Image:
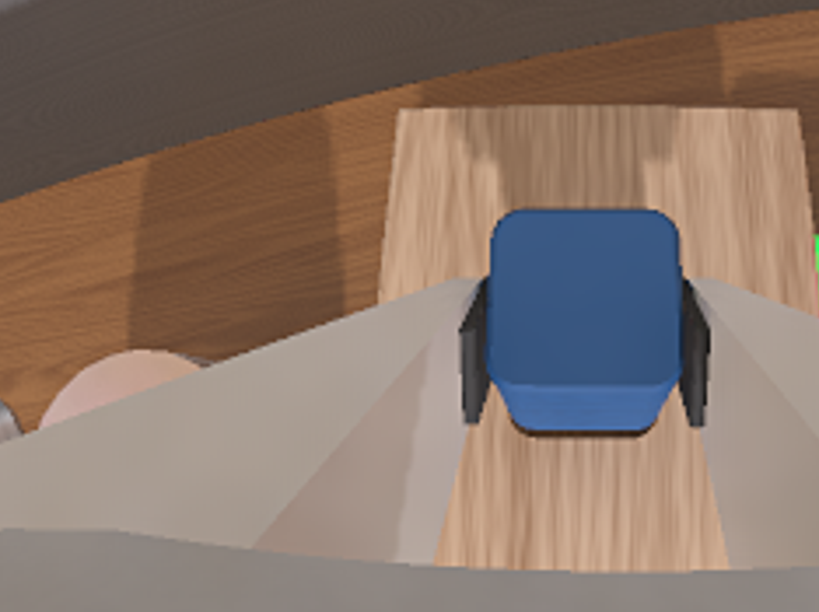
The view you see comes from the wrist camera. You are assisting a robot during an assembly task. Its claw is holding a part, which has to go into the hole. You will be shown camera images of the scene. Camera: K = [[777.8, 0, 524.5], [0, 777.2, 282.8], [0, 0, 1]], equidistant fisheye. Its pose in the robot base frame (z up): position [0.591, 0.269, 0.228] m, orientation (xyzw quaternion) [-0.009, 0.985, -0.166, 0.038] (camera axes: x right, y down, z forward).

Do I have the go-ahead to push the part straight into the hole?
Yes. It's lined up and straight, so guide it straight in.
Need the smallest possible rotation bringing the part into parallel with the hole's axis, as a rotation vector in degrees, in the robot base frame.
[0, 0, 0]
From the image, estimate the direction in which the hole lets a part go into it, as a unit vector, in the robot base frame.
[0.00, 0.00, -1.00]
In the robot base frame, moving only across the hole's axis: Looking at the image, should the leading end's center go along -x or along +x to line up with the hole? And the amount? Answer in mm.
0.1 mm +x
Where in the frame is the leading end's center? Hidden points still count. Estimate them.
(584, 356)
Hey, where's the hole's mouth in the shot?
(584, 364)
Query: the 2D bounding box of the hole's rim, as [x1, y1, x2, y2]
[507, 293, 659, 439]
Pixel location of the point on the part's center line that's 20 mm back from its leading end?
(585, 330)
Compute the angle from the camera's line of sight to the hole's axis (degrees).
13
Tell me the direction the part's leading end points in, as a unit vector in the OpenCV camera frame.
[0.07, 0.33, 0.94]
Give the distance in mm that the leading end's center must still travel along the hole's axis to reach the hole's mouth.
Can't tell exactly when looking along the axis: probably 0 to 16 mm. A look from the side would help.
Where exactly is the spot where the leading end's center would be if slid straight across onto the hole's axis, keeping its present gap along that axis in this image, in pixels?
(584, 357)
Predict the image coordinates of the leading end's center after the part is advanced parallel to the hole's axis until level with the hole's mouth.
(584, 363)
